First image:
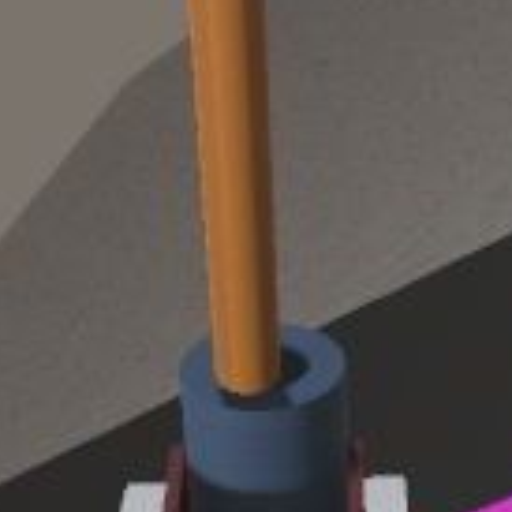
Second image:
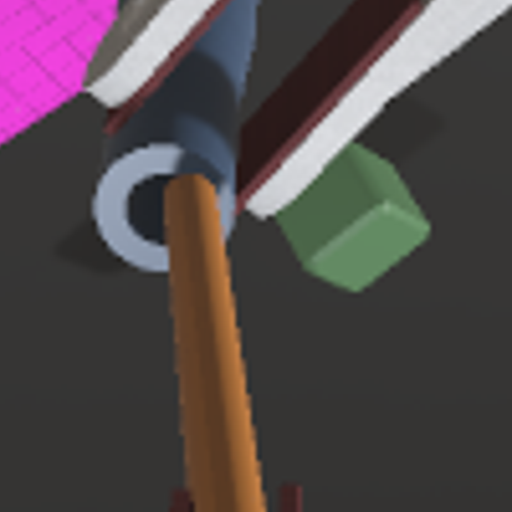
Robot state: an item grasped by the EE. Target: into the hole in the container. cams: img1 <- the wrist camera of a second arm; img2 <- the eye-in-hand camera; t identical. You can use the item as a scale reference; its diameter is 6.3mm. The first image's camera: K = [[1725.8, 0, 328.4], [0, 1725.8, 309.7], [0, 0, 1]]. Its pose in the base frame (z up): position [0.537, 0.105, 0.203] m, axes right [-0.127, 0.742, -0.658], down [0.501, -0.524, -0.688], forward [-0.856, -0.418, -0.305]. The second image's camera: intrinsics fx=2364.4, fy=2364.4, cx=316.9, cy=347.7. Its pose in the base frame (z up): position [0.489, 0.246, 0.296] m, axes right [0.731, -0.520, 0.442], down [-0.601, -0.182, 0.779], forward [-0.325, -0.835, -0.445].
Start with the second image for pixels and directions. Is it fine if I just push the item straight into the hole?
No. Tilt the item's rear end 4 deg left and 7 deg to the far side, pivoting on its leading end. Move the item 2.8 mm left and 2.3 mm to the far side. Then push it straight in.
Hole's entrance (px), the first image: (262, 365)
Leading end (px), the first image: (248, 372)
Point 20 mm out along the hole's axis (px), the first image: (251, 182)
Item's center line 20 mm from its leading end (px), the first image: (238, 201)
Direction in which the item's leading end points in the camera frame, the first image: [0.02, 0.78, 0.62]
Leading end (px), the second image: (190, 199)
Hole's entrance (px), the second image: (164, 209)
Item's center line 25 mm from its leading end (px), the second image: (198, 272)
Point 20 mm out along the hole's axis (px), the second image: (155, 288)
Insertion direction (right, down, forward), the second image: [-0.01, -0.48, 0.88]
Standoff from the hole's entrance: 1.4 mm
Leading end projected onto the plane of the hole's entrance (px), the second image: (190, 194)
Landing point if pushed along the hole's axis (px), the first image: (249, 384)
